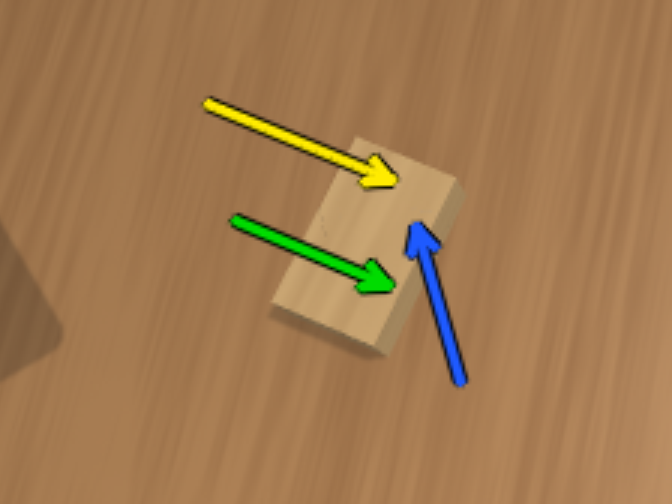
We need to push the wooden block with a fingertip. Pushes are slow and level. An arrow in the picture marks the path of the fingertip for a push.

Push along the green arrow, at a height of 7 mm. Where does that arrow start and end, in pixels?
From (235, 220) to (387, 285)

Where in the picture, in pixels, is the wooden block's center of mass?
(372, 247)

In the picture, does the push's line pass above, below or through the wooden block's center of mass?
Below it

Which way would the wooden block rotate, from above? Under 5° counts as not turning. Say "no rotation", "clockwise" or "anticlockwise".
anticlockwise
